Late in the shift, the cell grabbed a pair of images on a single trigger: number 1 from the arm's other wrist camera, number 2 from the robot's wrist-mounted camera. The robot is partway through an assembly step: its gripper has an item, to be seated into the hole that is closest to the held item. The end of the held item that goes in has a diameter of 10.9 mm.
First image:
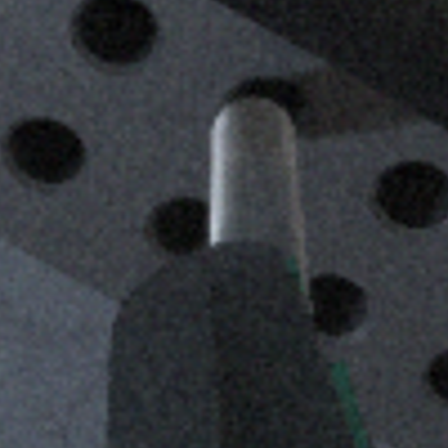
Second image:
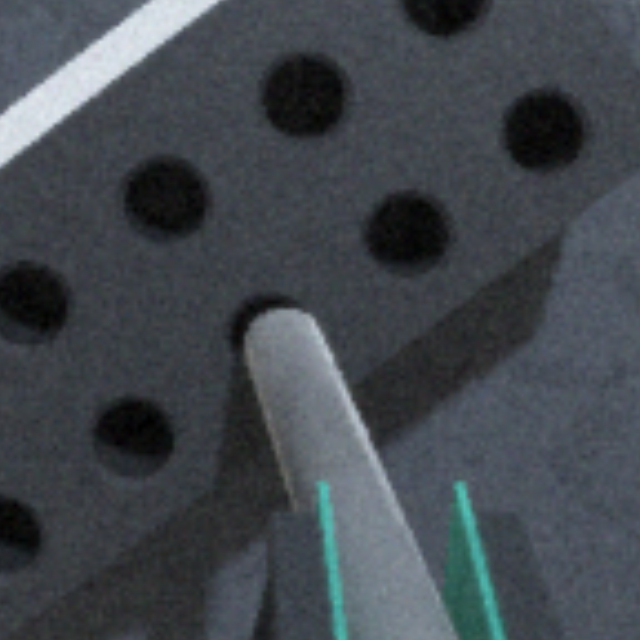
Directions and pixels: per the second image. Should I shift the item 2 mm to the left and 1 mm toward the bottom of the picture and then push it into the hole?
Not yet. Tilt the item's rear end 5.9 degrees to the left and 13.2 degrees toward the top of the picture, pivoting on its tip. Then make that move, and push it straight in.
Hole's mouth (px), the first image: (268, 117)
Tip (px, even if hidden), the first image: (253, 132)
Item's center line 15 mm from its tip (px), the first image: (254, 175)
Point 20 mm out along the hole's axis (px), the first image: (245, 198)
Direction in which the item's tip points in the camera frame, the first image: [0.08, -0.34, 0.94]
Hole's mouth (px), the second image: (269, 341)
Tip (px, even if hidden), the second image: (282, 343)
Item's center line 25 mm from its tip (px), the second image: (312, 421)
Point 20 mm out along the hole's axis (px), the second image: (275, 366)
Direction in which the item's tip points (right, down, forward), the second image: [-0.12, -0.36, 0.92]
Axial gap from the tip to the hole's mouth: 6 mm
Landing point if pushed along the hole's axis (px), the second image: (280, 336)
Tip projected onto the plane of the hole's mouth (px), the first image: (259, 110)
